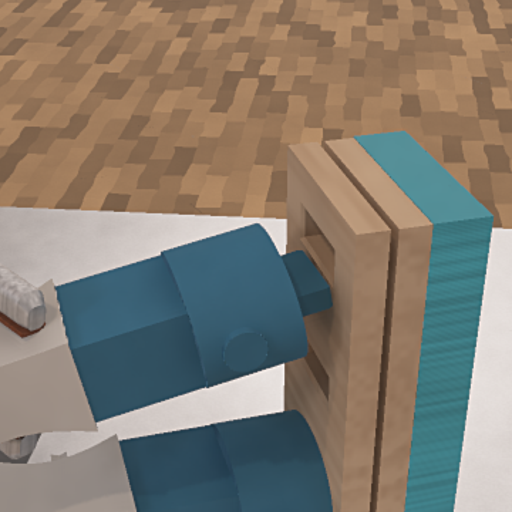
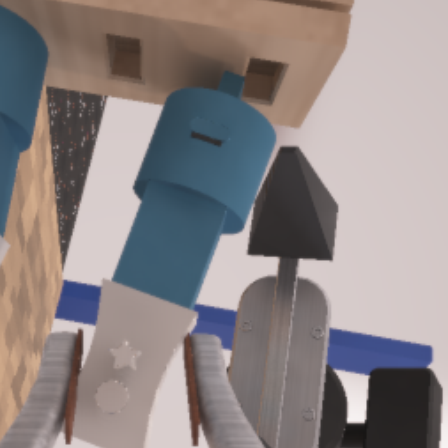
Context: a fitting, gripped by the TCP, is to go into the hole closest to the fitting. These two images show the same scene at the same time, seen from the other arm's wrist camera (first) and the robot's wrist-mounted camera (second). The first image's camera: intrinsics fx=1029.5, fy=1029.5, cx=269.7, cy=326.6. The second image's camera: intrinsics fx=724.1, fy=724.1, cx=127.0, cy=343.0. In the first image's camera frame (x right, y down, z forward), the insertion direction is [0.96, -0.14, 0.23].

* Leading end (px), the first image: (317, 277)
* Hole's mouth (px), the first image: (316, 244)
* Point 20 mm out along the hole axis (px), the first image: (217, 257)
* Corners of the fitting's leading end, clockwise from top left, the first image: (302, 250), (329, 286), (333, 305), (306, 268)
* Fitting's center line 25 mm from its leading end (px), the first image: (196, 314)
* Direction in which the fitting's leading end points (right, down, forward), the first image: [0.94, -0.30, 0.15]
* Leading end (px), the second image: (232, 90)
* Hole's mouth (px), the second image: (260, 83)
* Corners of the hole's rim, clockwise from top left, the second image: (250, 59), (285, 64), (268, 104), (238, 99)
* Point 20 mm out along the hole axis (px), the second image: (243, 175)
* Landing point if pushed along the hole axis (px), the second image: (233, 86)
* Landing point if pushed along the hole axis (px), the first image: (321, 276)

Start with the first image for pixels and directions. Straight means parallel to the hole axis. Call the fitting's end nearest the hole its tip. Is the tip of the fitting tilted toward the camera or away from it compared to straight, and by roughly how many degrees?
Toward the camera, 4.5°

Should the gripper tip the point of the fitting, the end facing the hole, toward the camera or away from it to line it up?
Away from it

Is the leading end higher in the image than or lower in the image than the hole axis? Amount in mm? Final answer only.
Lower, 6 mm

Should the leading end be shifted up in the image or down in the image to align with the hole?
Up

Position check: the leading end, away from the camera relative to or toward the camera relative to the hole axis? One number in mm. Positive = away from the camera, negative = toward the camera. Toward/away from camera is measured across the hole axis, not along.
-1

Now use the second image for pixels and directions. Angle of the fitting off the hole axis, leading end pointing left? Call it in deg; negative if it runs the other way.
-10.2

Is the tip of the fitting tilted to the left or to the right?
The tip is tilted to the right.
